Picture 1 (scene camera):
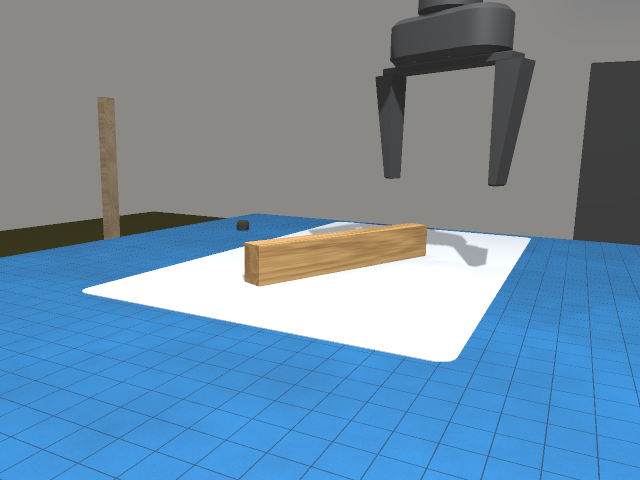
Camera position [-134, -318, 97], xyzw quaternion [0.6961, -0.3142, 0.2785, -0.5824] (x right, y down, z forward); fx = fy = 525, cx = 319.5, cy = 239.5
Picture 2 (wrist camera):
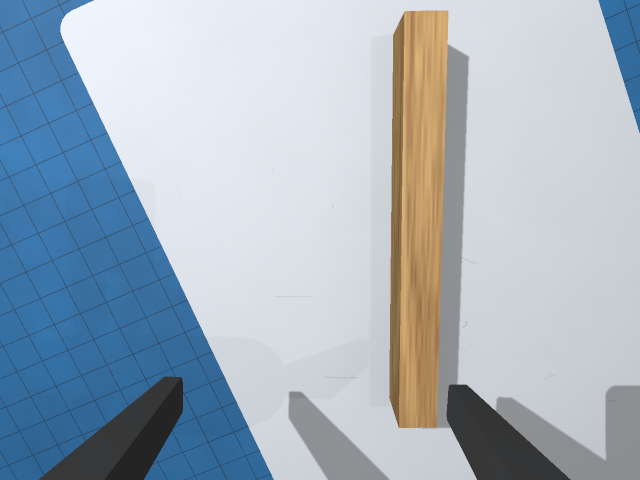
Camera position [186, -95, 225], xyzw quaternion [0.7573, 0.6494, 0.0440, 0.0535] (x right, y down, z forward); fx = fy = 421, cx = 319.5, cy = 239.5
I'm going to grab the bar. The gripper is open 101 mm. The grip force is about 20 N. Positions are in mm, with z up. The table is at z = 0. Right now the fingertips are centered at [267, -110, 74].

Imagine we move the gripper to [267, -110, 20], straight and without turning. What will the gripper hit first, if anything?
The bar

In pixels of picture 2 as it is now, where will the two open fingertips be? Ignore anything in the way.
[217, 340] and [415, 345]
